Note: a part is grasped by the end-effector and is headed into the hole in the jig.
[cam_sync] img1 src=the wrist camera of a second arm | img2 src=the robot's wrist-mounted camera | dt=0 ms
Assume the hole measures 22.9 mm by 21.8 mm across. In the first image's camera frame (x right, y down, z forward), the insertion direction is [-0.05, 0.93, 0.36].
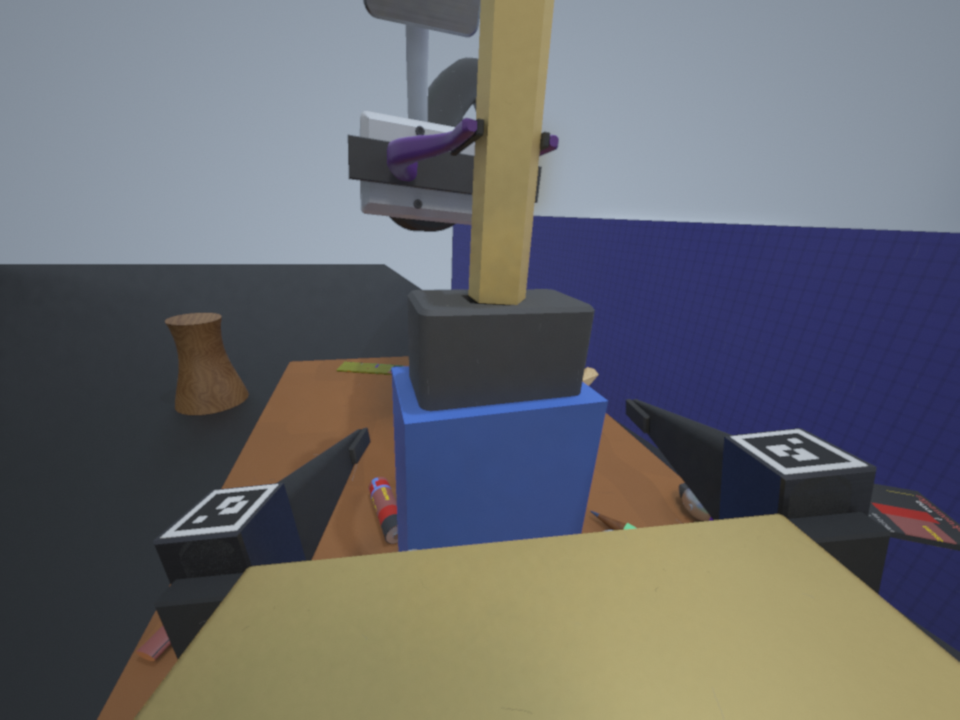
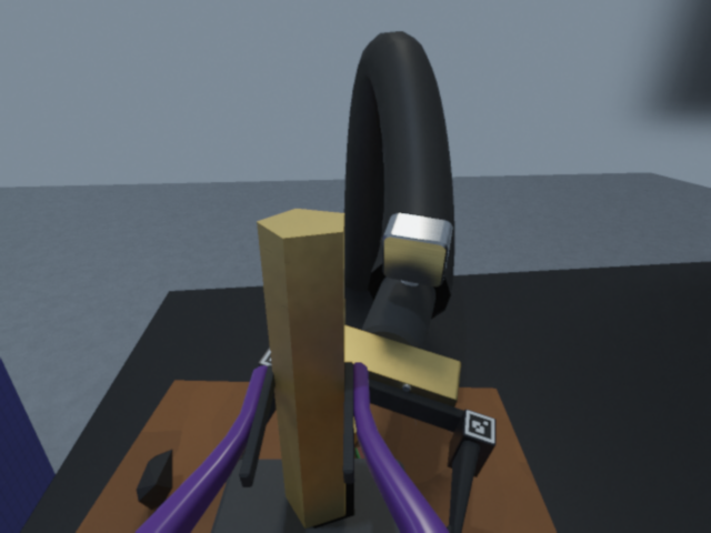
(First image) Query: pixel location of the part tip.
[497, 298]
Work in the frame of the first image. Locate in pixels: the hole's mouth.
[489, 298]
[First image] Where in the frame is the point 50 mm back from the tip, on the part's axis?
[507, 152]
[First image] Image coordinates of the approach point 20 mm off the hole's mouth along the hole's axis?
[493, 244]
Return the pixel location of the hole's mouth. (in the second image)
[327, 496]
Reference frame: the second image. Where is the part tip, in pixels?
[318, 496]
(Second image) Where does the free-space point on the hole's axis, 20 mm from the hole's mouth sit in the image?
[326, 457]
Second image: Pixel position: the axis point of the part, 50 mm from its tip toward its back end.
[313, 388]
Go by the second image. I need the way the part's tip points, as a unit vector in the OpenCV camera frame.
[-0.01, 0.91, 0.42]
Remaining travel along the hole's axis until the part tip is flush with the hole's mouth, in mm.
0.1 mm
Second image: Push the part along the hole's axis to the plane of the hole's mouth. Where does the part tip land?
[318, 496]
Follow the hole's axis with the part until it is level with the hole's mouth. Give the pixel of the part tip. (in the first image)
[497, 298]
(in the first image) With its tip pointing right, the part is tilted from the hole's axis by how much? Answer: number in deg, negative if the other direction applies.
0.0
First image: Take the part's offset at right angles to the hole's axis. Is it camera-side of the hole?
No.
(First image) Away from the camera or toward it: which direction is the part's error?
Away from the camera.
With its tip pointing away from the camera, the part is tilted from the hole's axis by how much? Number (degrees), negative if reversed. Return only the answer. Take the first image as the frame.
0.0
